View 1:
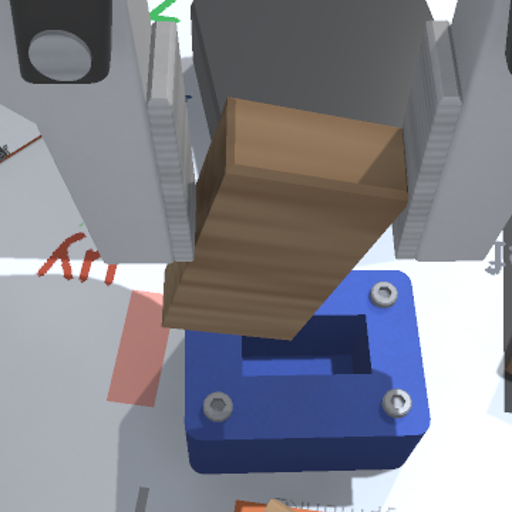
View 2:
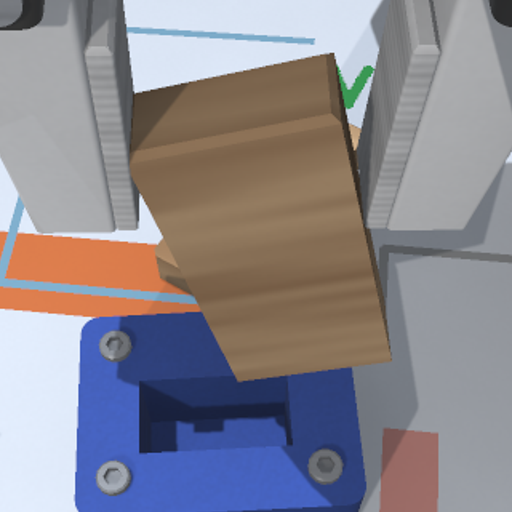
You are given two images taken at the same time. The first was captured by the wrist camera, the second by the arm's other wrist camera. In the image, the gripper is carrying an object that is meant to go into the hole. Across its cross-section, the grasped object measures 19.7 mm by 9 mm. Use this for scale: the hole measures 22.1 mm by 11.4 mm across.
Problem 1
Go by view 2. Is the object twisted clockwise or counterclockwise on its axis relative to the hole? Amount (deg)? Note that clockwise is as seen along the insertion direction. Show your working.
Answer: Across its lower end, its midline runs from (244, 353) to (383, 334)
Matched to the hole, that would run from (244, 355) to (382, 332)
So it's rolled about 2° clockwise
Final answer: clockwise, 2 deg
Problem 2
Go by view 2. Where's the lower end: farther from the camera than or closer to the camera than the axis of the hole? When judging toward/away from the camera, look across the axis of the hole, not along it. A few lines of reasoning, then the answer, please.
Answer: View 2: lower end at (312, 344), hole at (214, 412)
View 1: lower end at (227, 307), hole at (305, 344)
Let g be the gap along the axis, d the offset away from view 2's camera, and s the offset to the right in view 2
s ≈ 13.5 mm
In view 2 it looks 7.2 mm out along the axis: 0.38 g + 0.92 d - 0.13 s = 7.2
In view 1 it looks 2.9 mm out along the axis: 0.44 g - 0.88 d - 0.17 s = 2.9
Solving: g = 17.1 mm, d = 2.7 mm
Final answer: farther
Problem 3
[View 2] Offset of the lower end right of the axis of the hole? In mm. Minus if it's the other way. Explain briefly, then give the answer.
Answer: Lower end at (312, 344), hole at (214, 412)
Gap along the axis ≈ 17.1 mm
Pushed straight in, it lands at (306, 395)
Its miss has a component of 92.3 px right
Scale that way ≈ 6.83 px/mm
Offset = 92.3 / 6.83 = 13.5 mm
Final answer: 13.5
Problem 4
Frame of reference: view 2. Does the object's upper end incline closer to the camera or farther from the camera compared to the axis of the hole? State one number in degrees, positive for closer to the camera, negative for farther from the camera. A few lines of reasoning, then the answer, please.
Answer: If it were straight, the object would be seen about 27° from end-on
It's seen about 32° from end-on
Its upper end leans 32 - 27 = 5° farther from the camera, so its lower end points closer to the camera
Final answer: -5
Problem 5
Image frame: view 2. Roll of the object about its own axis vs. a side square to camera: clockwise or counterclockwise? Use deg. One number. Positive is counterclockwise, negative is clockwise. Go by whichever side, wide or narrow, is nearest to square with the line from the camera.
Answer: -13
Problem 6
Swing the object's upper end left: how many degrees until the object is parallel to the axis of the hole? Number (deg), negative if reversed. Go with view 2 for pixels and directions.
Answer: -13
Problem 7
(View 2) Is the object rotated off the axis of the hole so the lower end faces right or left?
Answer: right
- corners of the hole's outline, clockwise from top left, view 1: (240, 316), (365, 314), (372, 373), (242, 376)
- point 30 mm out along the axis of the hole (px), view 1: (326, 250)
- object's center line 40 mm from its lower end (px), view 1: (311, 163)
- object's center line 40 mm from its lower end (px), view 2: (237, 128)
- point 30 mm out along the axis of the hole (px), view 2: (202, 315)
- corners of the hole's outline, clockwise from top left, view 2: (139, 380), (286, 372), (292, 445), (138, 453)
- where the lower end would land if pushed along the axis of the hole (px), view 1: (226, 355)
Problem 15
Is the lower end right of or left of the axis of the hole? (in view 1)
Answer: left
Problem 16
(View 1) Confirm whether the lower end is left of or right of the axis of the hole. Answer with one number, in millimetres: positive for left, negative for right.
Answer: 13.3
